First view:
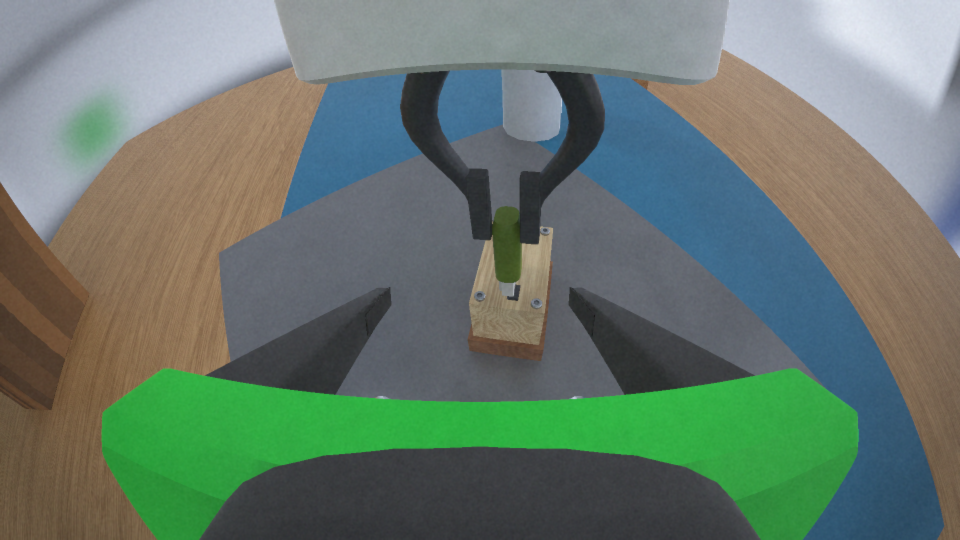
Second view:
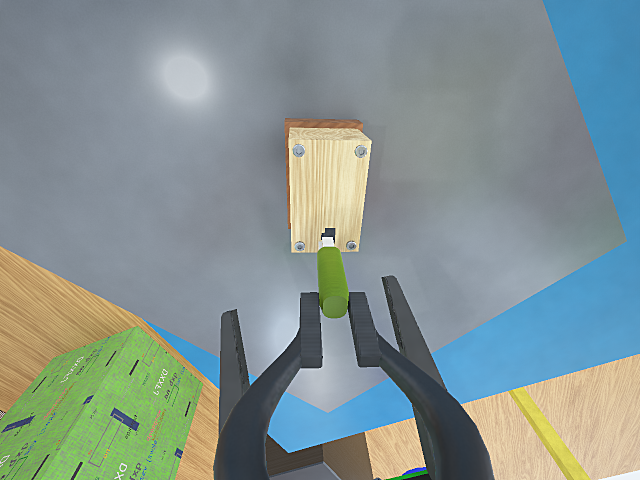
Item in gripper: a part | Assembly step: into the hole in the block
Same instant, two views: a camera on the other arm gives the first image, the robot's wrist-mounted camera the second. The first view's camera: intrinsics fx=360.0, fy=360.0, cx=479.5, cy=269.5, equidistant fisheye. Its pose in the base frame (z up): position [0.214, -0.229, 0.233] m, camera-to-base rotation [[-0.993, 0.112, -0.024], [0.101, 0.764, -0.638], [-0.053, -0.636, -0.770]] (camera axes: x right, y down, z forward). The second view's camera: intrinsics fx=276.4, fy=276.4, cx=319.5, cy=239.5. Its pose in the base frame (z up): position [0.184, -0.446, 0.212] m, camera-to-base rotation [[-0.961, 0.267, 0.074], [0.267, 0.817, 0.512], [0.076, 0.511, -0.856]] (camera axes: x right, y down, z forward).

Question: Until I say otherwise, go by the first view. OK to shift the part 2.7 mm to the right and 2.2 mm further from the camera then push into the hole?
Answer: Yes. It's already straight, so go ahead.
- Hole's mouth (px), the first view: (513, 292)
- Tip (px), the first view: (509, 288)
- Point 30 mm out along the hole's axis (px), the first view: (514, 259)
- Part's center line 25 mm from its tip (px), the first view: (508, 259)
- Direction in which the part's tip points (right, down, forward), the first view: [0.08, 0.65, 0.75]
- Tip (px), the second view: (327, 244)
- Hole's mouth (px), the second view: (329, 236)
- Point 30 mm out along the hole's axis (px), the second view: (335, 263)
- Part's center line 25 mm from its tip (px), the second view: (330, 267)
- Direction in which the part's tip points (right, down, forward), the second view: [-0.04, -0.50, 0.87]
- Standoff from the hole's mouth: 6.6 mm
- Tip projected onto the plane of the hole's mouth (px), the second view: (326, 239)
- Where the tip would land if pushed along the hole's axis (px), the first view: (509, 295)
